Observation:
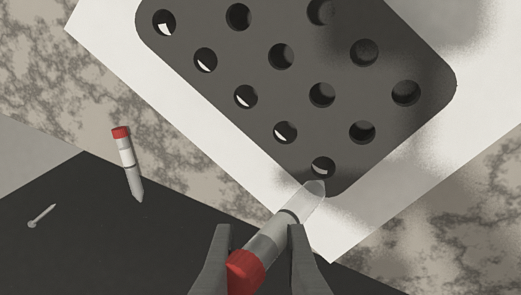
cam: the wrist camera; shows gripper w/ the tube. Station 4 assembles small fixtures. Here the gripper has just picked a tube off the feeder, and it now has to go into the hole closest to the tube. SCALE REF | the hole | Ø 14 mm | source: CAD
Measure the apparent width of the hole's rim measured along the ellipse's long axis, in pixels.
25 px
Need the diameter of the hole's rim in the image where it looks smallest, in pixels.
22 px
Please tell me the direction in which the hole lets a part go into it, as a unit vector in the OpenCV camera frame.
[0.21, -0.36, 0.91]
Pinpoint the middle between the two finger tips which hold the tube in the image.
(260, 242)
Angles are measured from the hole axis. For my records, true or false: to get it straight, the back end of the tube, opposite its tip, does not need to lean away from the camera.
True
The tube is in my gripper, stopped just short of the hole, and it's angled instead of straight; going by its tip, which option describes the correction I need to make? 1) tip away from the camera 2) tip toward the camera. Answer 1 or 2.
1
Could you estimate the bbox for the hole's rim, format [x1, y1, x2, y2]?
[310, 156, 335, 178]
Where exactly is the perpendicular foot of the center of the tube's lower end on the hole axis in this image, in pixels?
(321, 181)
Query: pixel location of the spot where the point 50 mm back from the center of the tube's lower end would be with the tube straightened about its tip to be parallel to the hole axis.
(313, 237)
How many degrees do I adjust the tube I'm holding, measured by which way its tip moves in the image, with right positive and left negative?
-16.6°
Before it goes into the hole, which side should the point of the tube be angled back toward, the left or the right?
It should be angled back toward the left.
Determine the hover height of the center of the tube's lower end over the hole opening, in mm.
18 mm
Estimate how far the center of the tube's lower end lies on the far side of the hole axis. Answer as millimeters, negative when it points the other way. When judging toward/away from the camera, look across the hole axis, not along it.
+1
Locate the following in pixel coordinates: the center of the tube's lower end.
(321, 182)
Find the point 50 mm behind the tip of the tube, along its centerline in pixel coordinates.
(278, 231)
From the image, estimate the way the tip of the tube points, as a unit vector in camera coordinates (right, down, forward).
[0.49, -0.33, 0.81]
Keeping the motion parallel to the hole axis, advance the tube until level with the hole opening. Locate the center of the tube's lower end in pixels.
(323, 168)
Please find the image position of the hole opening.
(323, 167)
